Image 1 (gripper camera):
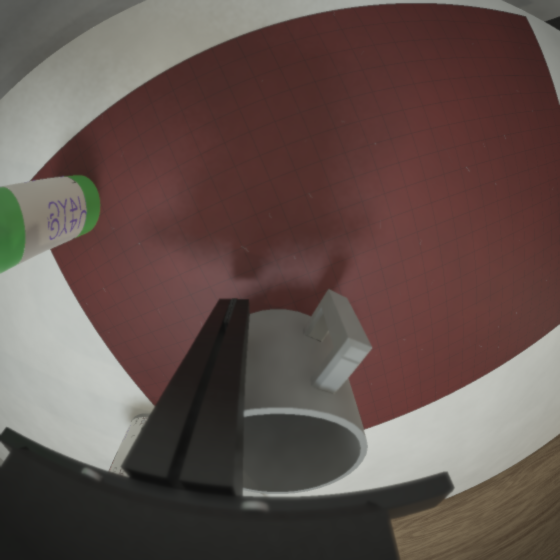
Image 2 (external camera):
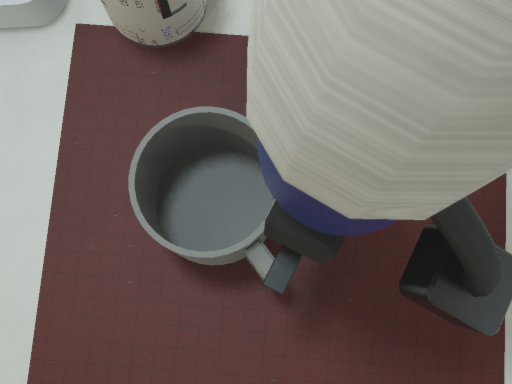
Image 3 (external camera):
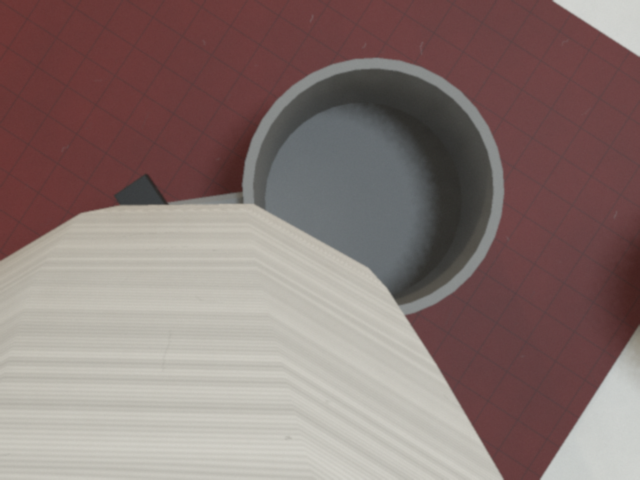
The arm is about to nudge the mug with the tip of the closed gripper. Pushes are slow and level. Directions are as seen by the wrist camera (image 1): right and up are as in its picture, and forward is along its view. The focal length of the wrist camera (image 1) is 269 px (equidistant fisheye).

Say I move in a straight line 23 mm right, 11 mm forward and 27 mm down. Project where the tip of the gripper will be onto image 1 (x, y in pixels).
[280, 351]

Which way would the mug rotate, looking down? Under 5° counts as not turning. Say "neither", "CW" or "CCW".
CW
